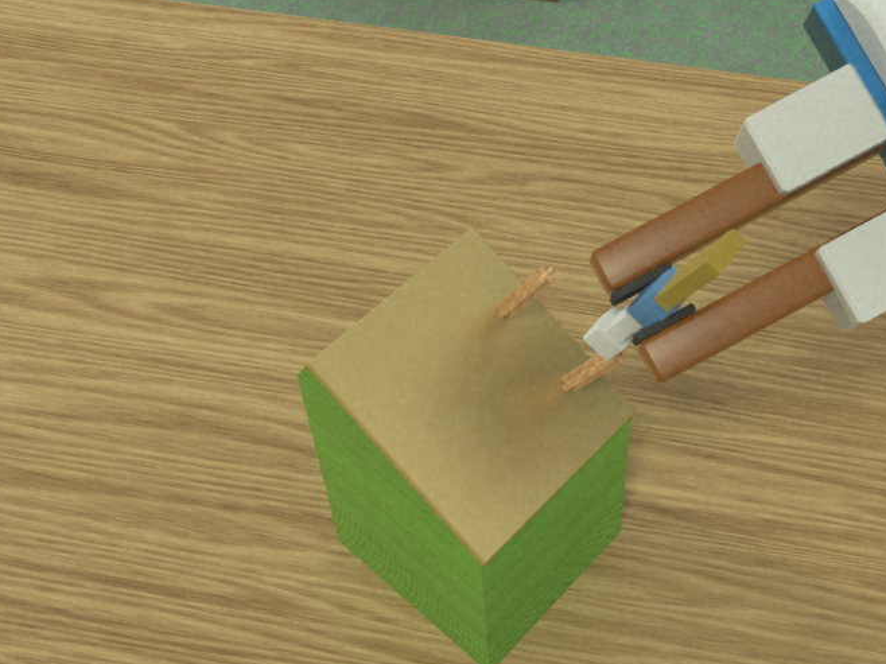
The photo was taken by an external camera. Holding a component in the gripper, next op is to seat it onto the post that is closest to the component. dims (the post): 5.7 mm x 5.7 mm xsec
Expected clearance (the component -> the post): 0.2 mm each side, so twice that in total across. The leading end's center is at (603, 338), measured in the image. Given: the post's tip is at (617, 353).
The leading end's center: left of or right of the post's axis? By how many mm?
Left, 4.5 mm
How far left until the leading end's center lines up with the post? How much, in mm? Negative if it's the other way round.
-4.5
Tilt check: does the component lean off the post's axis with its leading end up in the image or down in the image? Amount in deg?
Down, 1.1°
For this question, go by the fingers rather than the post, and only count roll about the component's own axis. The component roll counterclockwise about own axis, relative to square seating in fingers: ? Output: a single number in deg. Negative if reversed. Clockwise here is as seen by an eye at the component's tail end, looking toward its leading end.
+21.1
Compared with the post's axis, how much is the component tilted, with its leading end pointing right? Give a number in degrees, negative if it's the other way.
-0.4
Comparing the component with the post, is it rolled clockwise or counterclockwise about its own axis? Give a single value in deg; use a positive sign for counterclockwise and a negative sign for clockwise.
+5.8
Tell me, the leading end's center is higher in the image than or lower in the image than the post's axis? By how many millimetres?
Higher, 3.8 mm
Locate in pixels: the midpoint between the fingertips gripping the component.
(622, 320)
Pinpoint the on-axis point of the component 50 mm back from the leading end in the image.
(682, 283)
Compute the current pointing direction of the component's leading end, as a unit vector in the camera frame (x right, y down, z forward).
[-0.36, 0.35, 0.87]
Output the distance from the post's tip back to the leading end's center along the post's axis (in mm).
0.3 mm
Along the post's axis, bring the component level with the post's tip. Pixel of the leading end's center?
(603, 339)
